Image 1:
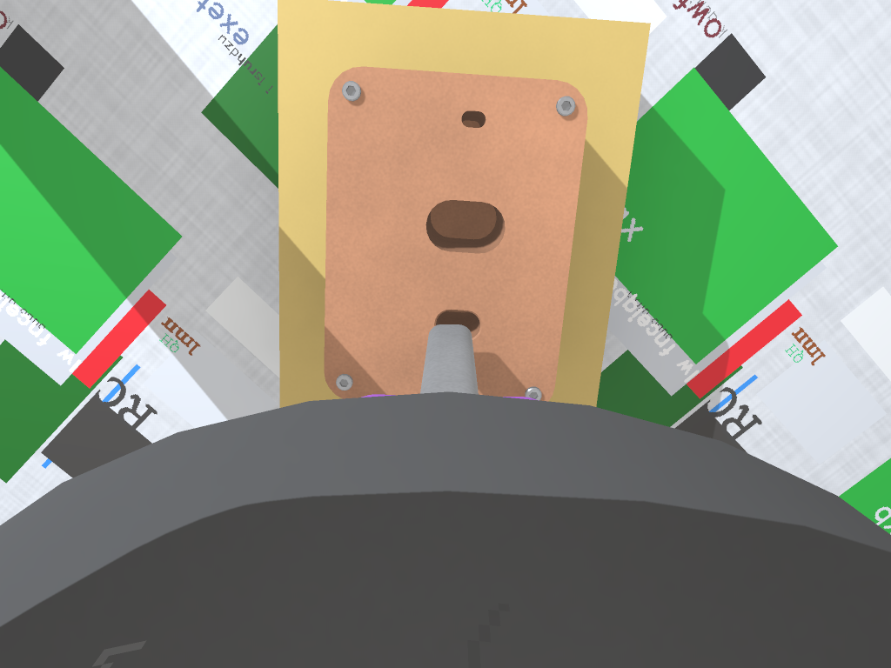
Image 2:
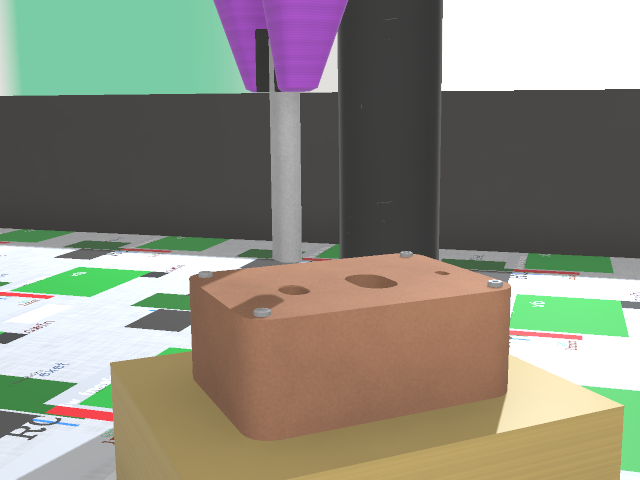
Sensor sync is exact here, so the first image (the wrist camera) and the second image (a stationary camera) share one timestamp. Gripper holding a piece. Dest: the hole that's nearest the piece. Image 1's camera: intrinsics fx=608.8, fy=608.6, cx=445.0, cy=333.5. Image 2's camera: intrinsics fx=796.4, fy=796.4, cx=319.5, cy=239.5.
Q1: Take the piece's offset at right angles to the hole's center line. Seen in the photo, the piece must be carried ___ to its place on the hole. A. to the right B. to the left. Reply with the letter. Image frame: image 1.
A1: A

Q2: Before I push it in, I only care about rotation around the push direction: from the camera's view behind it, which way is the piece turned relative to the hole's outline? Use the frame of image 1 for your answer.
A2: Counterclockwise

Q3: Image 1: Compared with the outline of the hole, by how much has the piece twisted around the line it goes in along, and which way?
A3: Anticlockwise, 3.1°.

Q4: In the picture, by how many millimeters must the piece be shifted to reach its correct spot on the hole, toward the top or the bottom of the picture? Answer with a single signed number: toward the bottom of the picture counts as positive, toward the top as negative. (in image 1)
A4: -0.8 mm
